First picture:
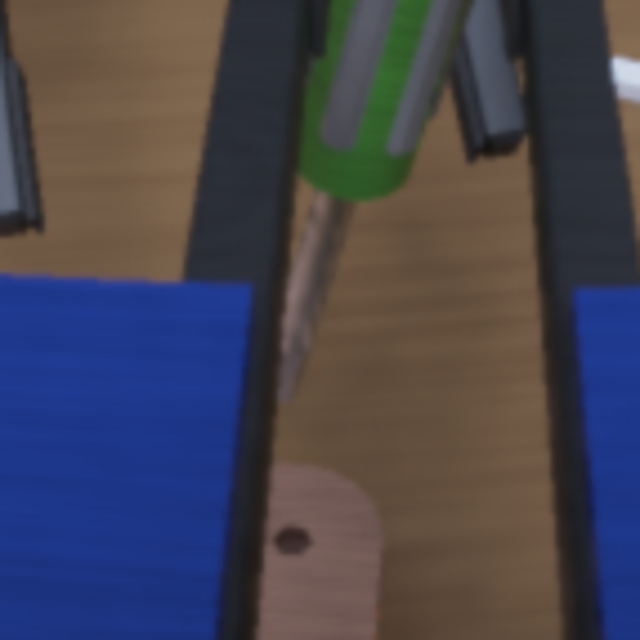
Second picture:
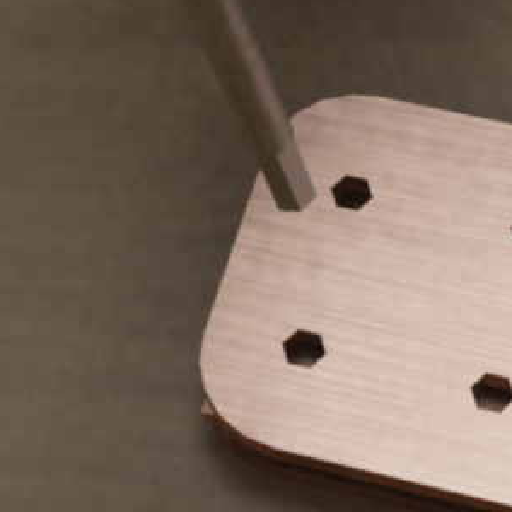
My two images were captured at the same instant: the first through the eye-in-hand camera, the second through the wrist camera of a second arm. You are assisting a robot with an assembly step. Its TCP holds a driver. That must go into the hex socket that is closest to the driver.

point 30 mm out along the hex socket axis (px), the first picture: [280, 405]
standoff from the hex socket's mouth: 33.6 mm
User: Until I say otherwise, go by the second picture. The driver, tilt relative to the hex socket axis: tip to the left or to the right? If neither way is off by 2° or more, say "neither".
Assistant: right
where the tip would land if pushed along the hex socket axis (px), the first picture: [292, 542]
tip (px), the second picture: [295, 196]
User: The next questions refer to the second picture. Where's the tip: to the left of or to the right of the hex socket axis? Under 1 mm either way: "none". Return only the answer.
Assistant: none
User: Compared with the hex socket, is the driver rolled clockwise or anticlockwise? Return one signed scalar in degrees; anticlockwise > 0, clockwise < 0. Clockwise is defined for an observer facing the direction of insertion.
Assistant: 3
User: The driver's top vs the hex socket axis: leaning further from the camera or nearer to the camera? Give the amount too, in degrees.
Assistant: 5° further
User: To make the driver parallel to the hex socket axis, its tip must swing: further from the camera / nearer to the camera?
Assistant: further
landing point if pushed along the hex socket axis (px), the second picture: [304, 346]
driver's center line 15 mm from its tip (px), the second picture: [256, 104]
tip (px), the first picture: [278, 389]
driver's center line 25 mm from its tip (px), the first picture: [318, 254]
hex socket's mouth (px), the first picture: [292, 541]
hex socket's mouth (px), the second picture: [304, 348]
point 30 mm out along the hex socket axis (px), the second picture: [295, 217]
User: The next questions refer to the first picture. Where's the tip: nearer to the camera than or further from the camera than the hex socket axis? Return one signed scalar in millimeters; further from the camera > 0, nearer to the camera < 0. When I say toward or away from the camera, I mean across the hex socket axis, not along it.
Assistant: -0.3
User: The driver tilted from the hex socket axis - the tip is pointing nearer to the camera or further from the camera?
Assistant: further
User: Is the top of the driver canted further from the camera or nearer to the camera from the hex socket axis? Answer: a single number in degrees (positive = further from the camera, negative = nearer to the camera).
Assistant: -3
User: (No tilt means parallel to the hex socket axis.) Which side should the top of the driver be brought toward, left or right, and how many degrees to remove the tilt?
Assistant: Left, 13°
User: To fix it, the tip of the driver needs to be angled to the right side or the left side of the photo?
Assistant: It needs to be angled to the right side.
